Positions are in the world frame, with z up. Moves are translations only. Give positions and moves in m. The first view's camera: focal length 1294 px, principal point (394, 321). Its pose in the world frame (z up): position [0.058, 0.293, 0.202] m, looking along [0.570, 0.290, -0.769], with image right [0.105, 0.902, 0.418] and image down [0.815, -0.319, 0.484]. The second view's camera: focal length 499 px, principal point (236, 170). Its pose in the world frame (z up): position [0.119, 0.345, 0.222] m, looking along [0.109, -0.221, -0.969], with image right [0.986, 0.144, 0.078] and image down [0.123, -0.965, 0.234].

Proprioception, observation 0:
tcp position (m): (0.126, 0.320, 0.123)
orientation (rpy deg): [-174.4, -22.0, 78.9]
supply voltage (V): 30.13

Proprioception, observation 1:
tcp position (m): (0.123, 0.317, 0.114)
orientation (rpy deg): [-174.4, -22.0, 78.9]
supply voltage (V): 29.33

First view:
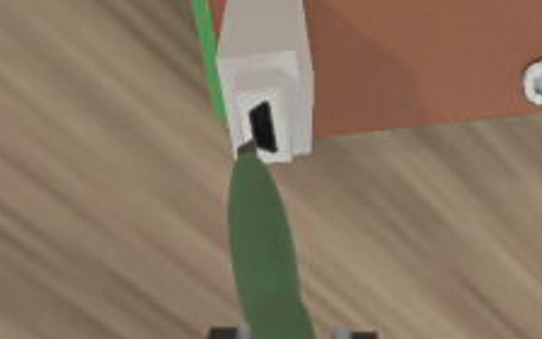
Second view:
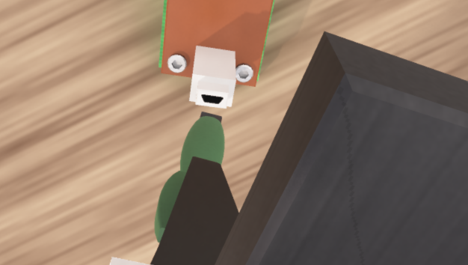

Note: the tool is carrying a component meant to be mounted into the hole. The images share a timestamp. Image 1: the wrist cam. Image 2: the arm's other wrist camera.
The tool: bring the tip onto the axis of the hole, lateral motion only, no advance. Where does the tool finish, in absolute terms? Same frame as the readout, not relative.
(0.123, 0.318, 0.115)
